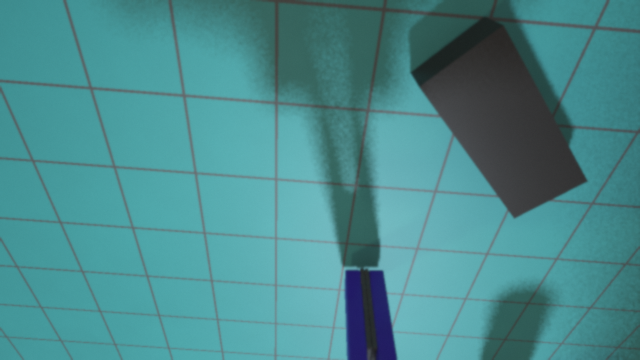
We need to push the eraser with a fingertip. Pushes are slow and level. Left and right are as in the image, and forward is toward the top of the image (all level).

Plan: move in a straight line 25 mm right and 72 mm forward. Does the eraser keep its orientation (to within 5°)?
No.

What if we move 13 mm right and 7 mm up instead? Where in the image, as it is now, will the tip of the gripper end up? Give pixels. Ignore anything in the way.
(398, 292)
